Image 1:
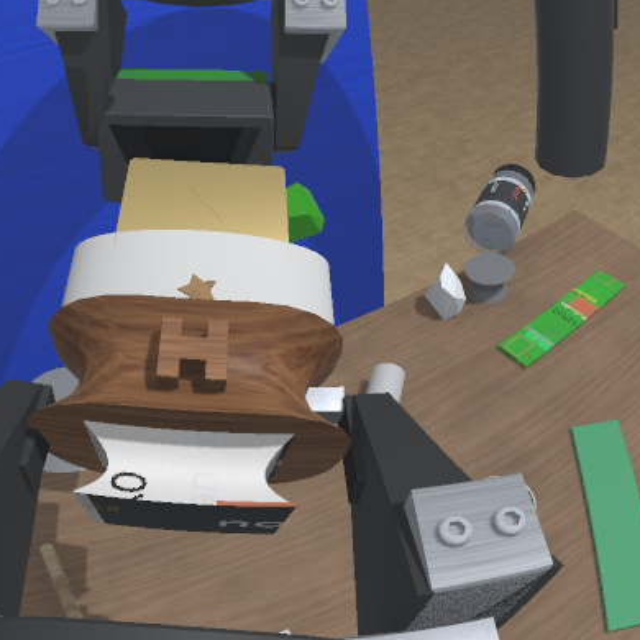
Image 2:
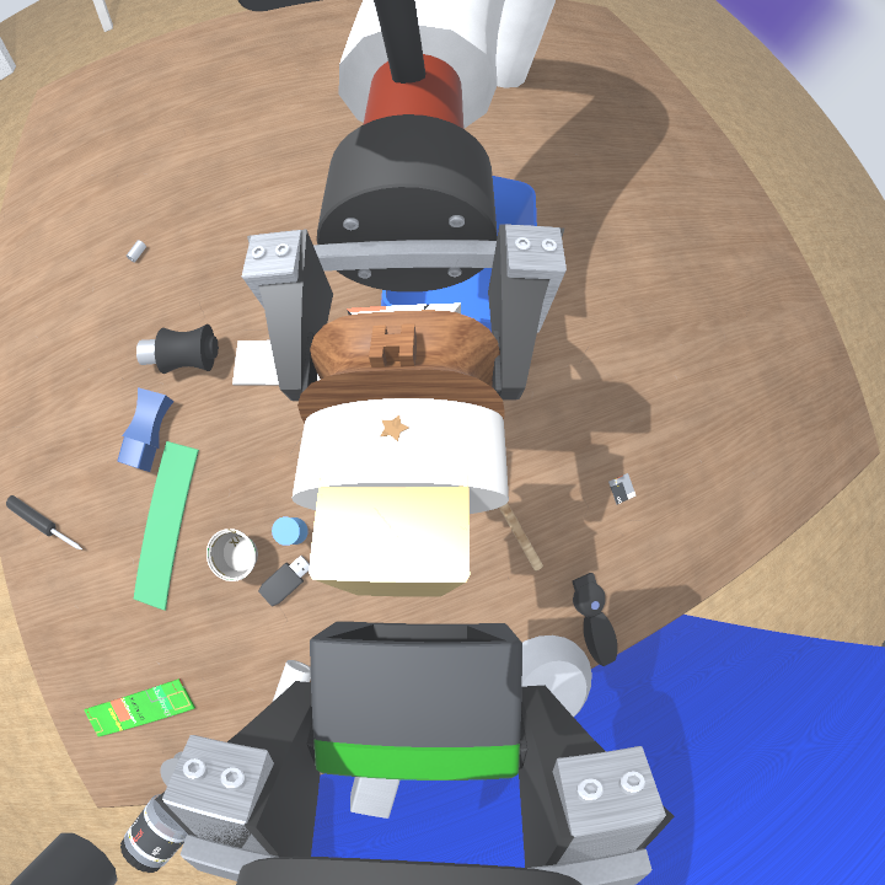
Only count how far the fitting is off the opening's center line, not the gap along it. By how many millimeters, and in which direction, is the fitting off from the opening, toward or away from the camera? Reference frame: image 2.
2 mm away from the camera
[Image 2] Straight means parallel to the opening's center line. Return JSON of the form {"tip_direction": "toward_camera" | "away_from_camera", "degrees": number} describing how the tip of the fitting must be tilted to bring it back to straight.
{"tip_direction": "away_from_camera", "degrees": 16}
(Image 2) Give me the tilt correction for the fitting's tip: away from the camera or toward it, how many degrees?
Away from the camera, 16°
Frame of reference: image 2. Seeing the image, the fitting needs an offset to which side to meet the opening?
The right
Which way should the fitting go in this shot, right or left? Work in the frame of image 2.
It should go right.
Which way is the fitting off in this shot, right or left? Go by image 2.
It's off to the left.
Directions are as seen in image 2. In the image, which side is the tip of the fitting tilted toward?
Left
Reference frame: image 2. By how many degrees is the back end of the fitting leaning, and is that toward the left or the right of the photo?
2°, toward the right.
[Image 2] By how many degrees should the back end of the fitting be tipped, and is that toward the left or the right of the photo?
2°, toward the left.
